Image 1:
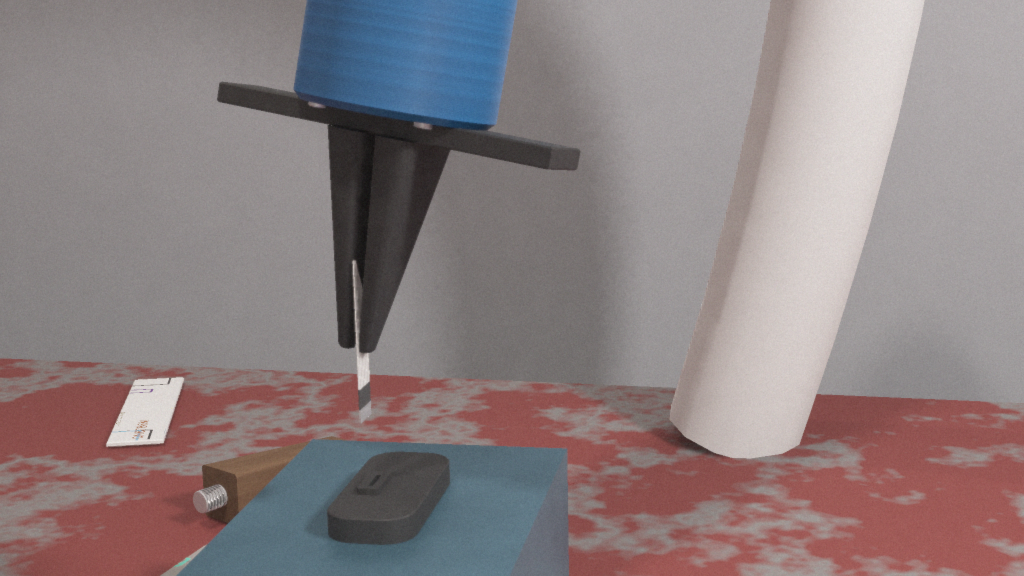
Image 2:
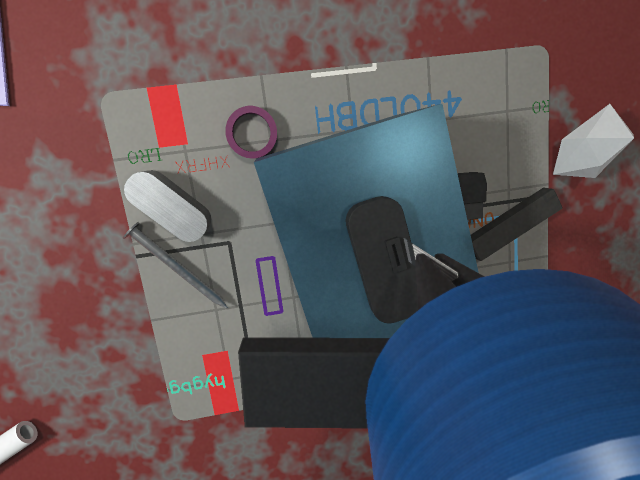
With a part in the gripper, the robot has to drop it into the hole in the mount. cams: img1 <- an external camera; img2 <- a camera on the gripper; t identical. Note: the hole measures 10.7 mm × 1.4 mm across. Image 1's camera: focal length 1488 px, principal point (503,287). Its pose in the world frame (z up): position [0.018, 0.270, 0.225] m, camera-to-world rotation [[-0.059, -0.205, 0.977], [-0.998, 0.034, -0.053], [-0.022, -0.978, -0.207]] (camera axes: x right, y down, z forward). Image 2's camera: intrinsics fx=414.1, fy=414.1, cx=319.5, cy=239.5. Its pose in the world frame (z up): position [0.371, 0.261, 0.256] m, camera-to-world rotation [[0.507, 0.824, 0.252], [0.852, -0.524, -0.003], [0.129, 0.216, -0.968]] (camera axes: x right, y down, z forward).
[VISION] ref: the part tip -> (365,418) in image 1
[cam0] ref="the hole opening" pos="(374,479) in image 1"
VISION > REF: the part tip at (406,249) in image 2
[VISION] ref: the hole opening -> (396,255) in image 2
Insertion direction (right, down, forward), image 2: [-0.13, -0.22, 0.97]
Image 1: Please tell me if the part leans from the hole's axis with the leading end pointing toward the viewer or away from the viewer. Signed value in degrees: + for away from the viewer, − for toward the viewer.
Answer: 0
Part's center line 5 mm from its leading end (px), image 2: (410,252)
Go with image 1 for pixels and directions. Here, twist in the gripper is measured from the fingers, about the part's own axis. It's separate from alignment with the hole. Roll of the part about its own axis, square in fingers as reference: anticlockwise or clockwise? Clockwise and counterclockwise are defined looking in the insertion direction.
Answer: Anticlockwise
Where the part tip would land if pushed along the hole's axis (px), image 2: (390,238)
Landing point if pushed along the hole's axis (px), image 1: (368,489)
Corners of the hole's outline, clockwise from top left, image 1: (376,473), (381,473), (371,485), (367,485)
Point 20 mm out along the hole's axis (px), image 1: (371,415)
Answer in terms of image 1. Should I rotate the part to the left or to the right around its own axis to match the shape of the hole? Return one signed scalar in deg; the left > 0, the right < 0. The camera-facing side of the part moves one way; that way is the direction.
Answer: -2
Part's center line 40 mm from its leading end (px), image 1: (359,284)
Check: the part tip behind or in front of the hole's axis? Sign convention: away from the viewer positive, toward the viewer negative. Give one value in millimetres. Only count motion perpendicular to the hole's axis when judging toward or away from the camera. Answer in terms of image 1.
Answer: -8.4
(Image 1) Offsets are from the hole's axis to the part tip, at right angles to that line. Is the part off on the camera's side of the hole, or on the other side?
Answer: the camera's side
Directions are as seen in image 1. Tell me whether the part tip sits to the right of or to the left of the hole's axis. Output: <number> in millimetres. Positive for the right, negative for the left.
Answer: -1.9
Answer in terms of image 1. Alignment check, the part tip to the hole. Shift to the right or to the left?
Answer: Right
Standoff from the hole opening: 21.7 mm
